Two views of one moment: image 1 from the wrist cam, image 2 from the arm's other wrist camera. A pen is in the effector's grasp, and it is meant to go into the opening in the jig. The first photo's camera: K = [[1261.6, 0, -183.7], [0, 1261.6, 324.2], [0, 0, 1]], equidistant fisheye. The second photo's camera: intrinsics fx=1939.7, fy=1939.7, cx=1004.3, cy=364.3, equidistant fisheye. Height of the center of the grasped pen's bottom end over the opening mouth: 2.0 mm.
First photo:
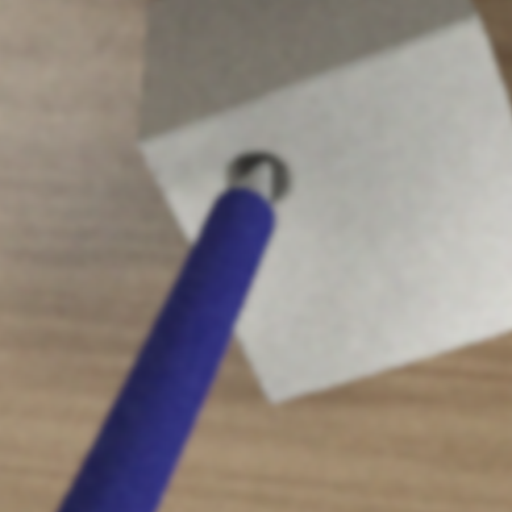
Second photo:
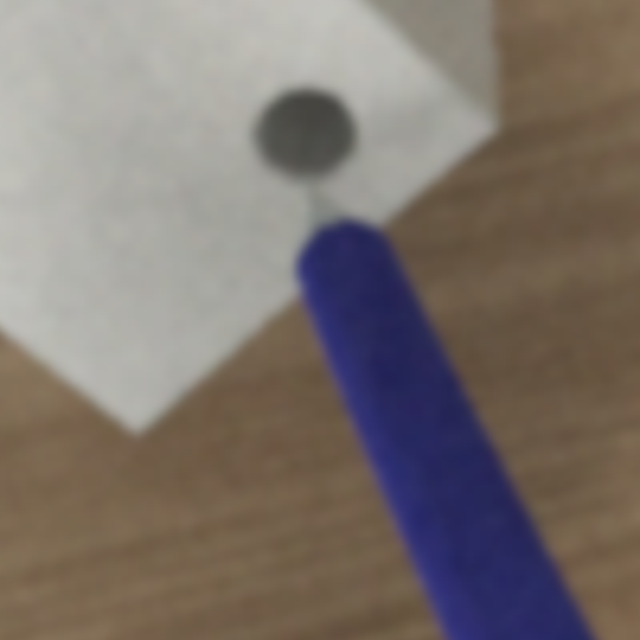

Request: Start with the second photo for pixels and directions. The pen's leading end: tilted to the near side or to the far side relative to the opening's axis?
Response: Far side
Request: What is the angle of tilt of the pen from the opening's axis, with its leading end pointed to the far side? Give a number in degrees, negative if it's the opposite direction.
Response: 5
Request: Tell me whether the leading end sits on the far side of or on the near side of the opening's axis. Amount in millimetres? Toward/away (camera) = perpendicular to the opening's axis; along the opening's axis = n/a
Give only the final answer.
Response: Far side, 4 mm
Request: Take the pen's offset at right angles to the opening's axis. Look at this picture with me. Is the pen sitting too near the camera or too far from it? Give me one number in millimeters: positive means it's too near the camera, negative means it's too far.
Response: -4 mm
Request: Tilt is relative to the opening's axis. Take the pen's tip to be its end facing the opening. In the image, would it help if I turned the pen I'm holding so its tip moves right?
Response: Yes
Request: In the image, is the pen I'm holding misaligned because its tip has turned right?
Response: No
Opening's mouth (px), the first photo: (256, 182)
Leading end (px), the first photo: (265, 164)
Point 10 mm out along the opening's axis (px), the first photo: (259, 226)
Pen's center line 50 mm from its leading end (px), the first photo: (148, 425)
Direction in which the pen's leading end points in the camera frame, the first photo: [0.48, -0.58, 0.66]
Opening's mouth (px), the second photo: (307, 136)
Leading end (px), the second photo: (311, 190)
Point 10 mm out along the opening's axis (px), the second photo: (301, 200)
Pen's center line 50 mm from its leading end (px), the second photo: (480, 558)
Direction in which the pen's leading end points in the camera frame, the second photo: [-0.49, -0.52, 0.70]
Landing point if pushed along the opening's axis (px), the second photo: (313, 177)
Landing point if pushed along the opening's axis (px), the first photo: (265, 155)
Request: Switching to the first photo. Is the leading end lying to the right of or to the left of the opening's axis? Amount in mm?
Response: Right, 1 mm
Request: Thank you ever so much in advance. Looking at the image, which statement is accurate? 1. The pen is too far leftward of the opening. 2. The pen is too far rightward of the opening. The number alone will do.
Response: 2
